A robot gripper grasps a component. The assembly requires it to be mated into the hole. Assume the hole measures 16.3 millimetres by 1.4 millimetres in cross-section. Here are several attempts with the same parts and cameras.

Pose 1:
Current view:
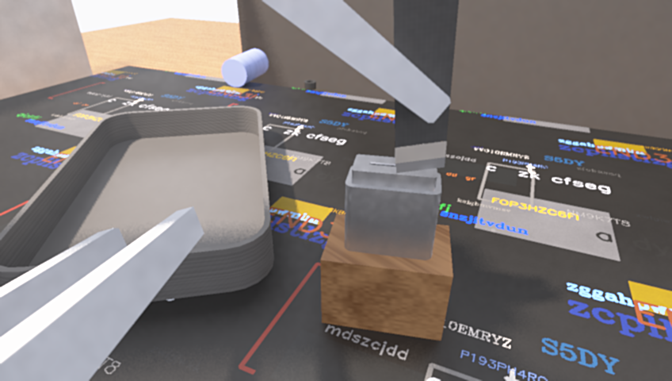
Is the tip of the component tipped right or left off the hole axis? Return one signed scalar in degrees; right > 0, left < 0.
+3.8

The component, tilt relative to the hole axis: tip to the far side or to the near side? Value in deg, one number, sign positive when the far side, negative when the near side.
+13.1

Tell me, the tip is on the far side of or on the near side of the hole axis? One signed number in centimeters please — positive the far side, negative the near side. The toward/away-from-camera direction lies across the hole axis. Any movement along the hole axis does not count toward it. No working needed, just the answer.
-0.49

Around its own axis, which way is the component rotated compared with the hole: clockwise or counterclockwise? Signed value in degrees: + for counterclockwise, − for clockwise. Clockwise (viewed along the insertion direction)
+14.3
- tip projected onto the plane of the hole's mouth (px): (419, 174)

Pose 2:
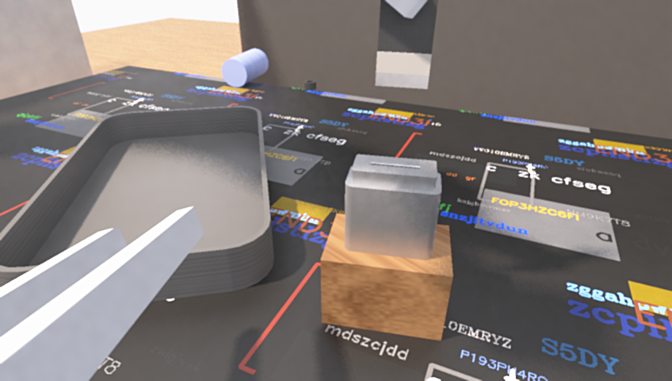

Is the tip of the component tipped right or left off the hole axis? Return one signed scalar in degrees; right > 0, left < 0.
-0.5

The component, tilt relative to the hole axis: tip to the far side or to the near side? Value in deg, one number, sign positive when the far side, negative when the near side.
-0.1

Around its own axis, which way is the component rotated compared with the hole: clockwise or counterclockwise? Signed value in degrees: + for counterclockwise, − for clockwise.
0.0
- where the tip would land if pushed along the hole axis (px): (394, 165)

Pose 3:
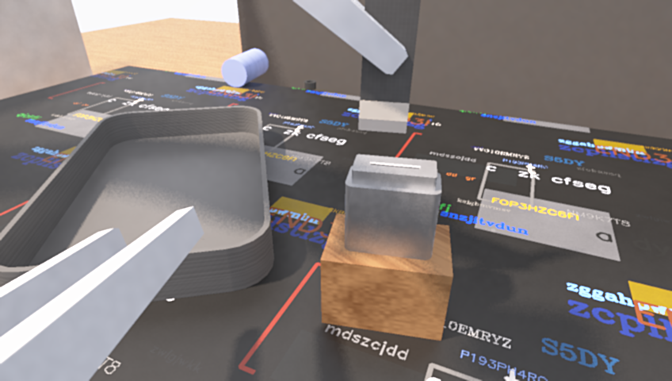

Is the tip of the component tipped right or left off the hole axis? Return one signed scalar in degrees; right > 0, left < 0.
-1.0

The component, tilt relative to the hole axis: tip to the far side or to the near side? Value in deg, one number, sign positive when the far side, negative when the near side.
+0.4

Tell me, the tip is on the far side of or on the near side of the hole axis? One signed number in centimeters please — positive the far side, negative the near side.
+0.34

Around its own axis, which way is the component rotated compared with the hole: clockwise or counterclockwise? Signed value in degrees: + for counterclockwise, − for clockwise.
+2.6
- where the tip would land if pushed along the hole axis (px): (380, 160)

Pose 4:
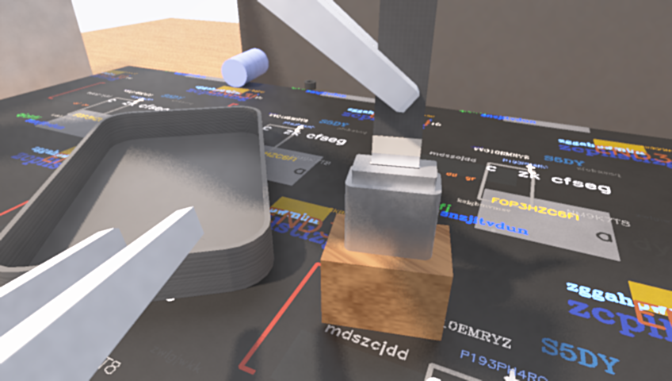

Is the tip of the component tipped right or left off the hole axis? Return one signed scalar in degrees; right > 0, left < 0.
0.0

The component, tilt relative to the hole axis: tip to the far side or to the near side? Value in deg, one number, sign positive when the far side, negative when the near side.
0.0

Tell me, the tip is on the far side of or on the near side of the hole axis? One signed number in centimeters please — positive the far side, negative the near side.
0.00

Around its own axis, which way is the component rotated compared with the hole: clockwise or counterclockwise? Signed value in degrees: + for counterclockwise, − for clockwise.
0.0
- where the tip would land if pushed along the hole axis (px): (394, 165)

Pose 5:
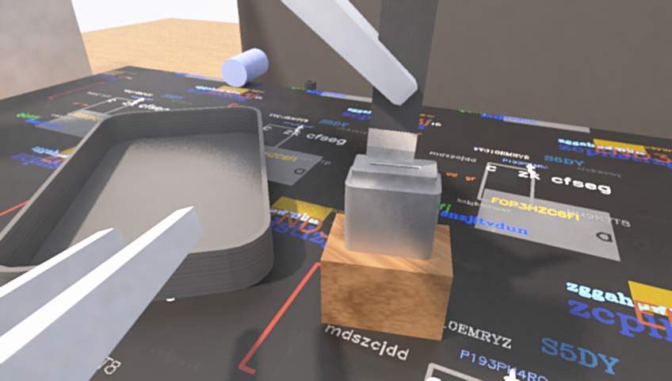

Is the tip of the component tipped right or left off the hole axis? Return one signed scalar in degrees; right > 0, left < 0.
-2.7

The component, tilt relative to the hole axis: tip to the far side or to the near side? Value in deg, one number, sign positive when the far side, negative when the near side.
-2.8

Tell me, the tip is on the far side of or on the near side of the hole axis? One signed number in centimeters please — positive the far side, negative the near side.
+0.01

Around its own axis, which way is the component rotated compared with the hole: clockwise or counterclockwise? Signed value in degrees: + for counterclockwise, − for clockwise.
-0.5
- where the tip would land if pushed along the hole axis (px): (389, 164)

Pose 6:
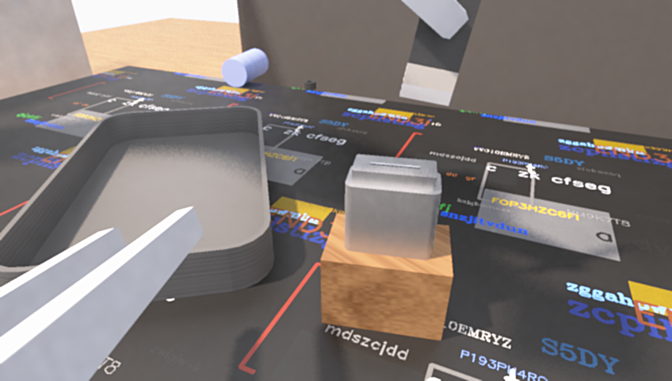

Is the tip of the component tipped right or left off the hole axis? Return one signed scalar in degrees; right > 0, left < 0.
-9.8

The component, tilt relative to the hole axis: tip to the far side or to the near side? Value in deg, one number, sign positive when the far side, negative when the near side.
-6.3

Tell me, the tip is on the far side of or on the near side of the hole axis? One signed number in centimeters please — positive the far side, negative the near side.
+0.14

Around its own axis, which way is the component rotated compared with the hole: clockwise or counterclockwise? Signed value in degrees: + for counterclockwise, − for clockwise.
+10.8
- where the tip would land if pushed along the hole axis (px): (416, 165)
